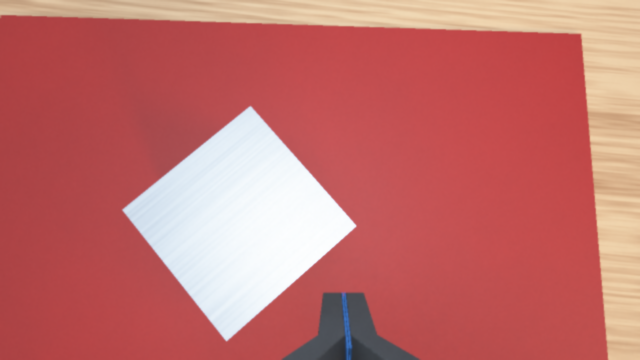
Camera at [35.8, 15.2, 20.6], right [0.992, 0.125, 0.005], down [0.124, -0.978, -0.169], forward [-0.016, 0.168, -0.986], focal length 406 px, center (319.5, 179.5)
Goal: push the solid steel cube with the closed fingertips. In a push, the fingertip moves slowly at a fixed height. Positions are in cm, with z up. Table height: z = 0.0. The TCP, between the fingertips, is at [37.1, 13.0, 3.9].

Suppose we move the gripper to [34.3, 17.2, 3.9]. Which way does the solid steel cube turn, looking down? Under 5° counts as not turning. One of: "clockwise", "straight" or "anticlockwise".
anticlockwise
